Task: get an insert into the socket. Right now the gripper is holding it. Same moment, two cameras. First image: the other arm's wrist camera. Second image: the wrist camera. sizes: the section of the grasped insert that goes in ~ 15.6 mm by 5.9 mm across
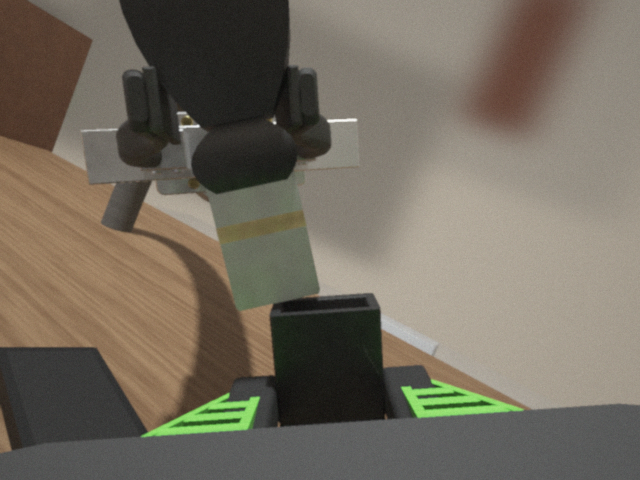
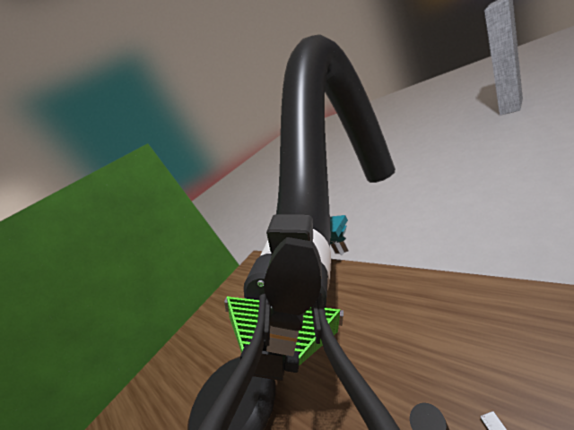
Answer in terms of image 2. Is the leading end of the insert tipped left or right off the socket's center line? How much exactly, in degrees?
Left, 8°
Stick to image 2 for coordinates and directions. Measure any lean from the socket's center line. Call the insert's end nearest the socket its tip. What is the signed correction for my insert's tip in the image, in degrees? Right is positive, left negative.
8°
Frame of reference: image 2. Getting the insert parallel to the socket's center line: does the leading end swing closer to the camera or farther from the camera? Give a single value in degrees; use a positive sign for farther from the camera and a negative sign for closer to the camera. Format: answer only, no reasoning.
-2
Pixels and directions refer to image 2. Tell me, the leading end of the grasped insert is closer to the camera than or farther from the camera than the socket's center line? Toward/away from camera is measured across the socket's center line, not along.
Closer
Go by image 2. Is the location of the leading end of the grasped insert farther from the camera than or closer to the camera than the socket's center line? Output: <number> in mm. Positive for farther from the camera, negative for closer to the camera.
-4
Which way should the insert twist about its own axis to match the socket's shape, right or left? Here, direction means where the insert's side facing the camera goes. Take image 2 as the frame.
Left
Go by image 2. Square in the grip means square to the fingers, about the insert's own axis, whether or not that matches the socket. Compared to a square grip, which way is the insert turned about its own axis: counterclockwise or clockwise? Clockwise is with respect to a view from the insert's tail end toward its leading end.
Clockwise
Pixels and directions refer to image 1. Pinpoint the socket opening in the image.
x=324, y=303
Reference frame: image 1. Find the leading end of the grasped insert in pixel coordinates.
x=279, y=298
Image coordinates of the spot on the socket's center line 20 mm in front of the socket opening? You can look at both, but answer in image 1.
x=316, y=196
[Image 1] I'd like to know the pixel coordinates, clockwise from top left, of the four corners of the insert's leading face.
x=243, y=302, x=317, y=285, x=318, y=293, x=239, y=311
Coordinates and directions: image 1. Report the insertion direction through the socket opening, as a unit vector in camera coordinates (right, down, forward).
[0.07, 0.99, 0.15]
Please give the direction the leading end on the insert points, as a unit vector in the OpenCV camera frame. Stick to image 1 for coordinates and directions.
[0.21, 0.97, 0.15]
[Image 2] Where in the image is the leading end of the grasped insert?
x=280, y=349
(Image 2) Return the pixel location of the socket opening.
x=267, y=346
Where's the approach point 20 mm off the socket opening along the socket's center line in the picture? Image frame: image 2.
x=265, y=322
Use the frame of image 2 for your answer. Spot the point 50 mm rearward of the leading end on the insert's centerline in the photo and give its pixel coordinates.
x=292, y=284
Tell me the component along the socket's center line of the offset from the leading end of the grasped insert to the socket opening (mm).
1 mm
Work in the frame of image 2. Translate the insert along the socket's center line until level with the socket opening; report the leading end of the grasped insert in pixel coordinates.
x=280, y=350
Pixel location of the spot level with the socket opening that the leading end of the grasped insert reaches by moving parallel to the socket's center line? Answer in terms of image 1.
x=280, y=304
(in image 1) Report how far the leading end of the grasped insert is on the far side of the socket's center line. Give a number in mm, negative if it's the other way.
2
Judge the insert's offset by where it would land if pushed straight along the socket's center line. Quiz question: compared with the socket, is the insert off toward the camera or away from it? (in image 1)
Away from it
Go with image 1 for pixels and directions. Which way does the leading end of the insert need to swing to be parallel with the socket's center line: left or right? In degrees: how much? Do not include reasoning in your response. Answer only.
Left, 8°
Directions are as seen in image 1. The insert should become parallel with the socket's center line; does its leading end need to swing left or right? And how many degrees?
Left, 8°
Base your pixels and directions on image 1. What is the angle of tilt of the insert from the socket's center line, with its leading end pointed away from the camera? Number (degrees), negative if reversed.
-1
